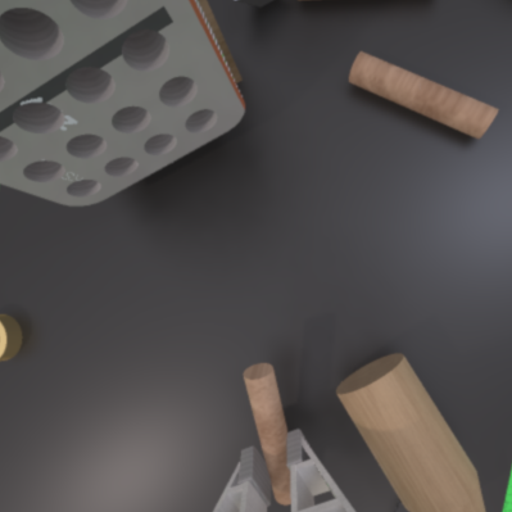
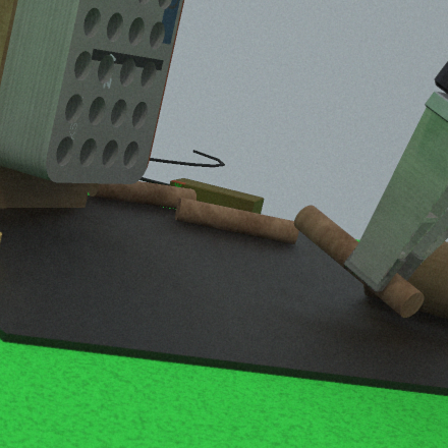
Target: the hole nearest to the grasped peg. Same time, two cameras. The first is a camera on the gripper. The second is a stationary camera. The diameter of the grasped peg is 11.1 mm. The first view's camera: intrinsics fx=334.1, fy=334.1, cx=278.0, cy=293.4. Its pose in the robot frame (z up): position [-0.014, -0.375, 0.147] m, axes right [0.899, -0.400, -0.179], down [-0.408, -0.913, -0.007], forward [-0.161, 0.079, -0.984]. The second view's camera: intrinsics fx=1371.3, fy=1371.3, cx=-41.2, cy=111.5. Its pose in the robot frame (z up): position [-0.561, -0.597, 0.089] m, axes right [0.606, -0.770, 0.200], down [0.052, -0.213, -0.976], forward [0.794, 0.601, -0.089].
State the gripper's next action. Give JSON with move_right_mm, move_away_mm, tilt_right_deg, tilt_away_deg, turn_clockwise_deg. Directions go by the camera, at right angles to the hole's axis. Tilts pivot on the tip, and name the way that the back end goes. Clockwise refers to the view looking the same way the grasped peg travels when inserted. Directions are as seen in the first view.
{"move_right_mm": -0.6, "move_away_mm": -3.5, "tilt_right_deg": 8, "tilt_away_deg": -23, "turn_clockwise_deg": 0}

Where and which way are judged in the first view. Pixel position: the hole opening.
[160, 144]

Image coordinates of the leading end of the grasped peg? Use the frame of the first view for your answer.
[258, 371]

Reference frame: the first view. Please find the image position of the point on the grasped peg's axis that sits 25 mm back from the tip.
[271, 427]

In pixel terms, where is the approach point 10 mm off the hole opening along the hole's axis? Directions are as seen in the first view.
[170, 168]

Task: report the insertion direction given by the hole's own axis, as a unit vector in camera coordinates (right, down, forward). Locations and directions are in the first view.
[-0.40, -0.91, 0.08]

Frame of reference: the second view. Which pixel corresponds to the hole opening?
[110, 153]

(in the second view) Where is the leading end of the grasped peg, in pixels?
[305, 217]

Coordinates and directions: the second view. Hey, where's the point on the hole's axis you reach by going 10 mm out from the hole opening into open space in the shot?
[129, 159]

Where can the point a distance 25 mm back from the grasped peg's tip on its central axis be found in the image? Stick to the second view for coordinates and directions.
[349, 253]

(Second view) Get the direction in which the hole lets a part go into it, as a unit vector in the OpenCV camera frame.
[-0.77, -0.21, 0.60]

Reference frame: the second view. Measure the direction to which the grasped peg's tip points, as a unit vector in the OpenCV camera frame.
[-0.49, -0.49, 0.72]

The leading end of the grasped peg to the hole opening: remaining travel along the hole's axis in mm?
92.2 mm

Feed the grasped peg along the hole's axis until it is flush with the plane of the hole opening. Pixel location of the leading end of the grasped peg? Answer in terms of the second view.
[107, 161]

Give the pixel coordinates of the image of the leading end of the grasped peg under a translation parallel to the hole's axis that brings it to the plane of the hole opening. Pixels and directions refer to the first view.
[164, 149]
